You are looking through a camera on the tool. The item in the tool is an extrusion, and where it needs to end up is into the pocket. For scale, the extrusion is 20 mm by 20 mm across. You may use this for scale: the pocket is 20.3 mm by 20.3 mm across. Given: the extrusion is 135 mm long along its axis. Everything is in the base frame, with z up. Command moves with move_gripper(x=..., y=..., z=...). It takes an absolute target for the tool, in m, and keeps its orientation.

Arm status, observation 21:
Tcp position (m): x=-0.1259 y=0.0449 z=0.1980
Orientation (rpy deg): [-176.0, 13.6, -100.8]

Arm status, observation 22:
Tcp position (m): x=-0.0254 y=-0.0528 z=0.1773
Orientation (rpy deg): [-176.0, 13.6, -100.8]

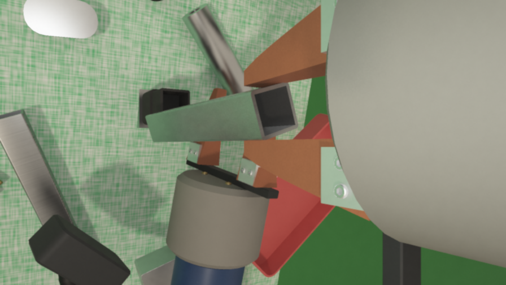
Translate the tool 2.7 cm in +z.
move_gripper(x=-0.0254, y=-0.0528, z=0.2043)

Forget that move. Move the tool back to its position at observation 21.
move_gripper(x=-0.1259, y=0.0449, z=0.1980)

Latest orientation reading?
[-176.0, 13.6, -100.8]
